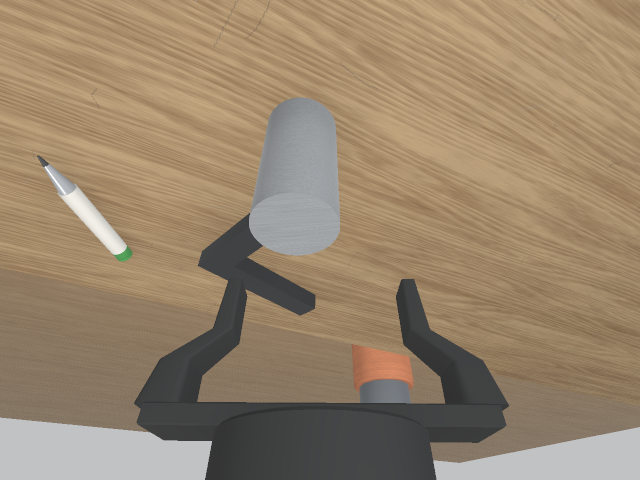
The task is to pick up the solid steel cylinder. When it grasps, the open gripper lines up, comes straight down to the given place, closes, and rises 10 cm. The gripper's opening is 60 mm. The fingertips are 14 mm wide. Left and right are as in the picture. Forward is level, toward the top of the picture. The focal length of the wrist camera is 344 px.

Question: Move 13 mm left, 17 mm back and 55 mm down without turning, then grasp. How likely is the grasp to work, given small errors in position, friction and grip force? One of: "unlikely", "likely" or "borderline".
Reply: borderline

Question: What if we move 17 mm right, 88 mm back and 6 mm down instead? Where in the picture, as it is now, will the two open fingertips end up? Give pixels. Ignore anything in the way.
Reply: [299, 359] and [400, 360]

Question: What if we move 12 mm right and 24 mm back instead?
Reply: [281, 318] and [415, 318]

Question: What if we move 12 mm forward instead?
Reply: [239, 270] and [403, 271]

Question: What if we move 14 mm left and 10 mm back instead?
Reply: [215, 300] and [361, 301]

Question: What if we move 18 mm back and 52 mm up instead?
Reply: [230, 451] and [411, 453]

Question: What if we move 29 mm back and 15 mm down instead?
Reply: [259, 294] and [383, 294]

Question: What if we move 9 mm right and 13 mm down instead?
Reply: [270, 261] and [415, 262]

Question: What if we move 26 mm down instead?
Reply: [253, 238] and [389, 238]
